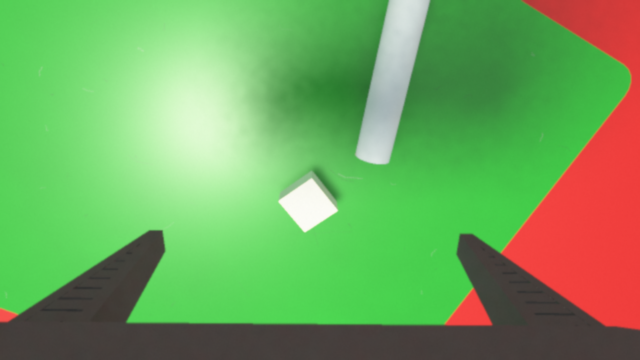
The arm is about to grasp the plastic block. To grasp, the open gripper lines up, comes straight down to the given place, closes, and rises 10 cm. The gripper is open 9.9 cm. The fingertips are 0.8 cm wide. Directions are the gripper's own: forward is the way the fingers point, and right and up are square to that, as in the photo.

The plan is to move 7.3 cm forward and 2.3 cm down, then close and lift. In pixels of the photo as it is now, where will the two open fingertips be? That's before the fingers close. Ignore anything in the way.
(216, 205) and (406, 208)

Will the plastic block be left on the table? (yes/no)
no

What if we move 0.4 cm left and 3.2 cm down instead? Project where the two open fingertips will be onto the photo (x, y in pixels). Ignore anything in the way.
(163, 316) and (433, 318)

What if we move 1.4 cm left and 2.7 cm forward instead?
(152, 205) and (401, 208)
